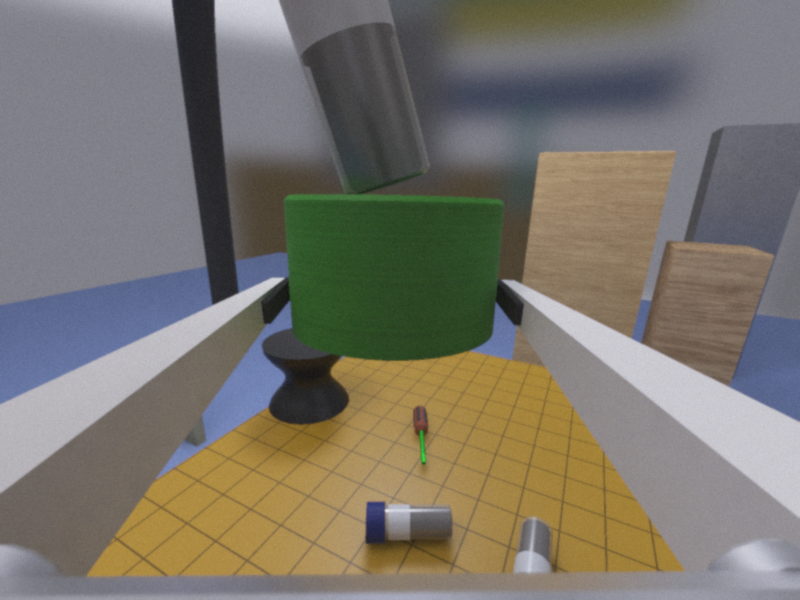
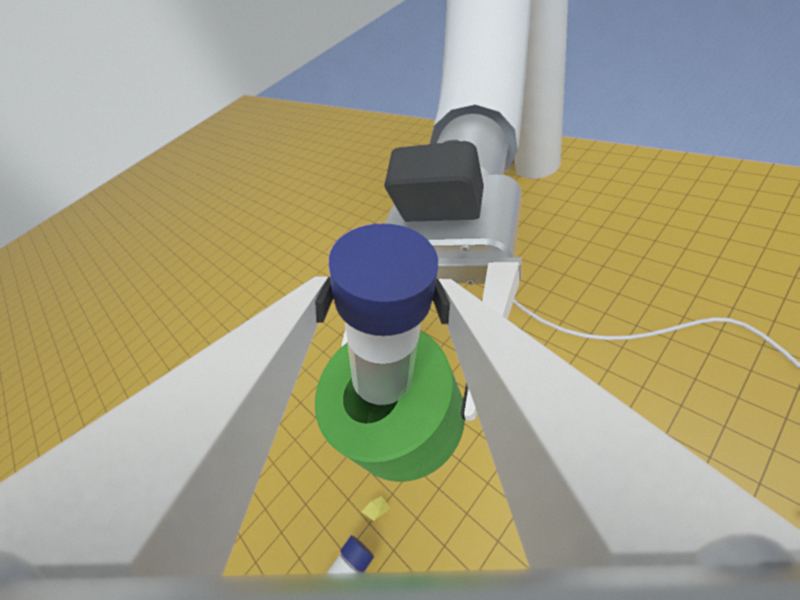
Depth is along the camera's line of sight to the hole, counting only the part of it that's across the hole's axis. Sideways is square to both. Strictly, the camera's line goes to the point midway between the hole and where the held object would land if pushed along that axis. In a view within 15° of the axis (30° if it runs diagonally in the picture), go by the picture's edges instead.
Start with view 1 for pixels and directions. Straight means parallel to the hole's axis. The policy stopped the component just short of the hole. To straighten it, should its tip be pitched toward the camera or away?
Its tip should be pitched toward the camera.
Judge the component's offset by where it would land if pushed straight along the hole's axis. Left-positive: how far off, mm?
4.2 mm
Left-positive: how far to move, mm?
-4.2 mm
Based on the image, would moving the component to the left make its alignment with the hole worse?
Yes
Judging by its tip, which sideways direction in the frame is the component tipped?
Right
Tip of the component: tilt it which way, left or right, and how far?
17.9° to the left
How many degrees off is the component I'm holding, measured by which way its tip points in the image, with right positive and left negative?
17.9°
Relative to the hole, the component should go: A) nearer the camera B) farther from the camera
B
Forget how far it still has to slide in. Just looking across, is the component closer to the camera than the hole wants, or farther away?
closer
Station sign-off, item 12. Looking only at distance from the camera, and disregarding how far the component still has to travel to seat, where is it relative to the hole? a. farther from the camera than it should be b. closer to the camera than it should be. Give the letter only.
b
